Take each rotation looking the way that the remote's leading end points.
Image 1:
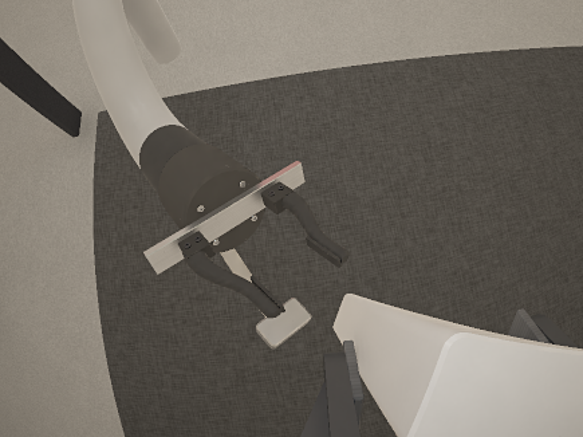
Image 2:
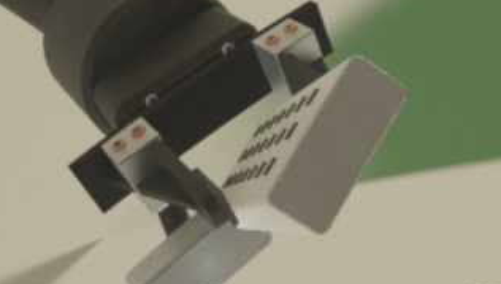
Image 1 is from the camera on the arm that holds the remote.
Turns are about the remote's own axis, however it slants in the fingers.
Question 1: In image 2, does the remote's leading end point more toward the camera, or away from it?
toward
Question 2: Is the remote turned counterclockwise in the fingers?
no
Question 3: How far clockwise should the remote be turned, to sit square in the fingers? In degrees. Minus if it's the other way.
-23
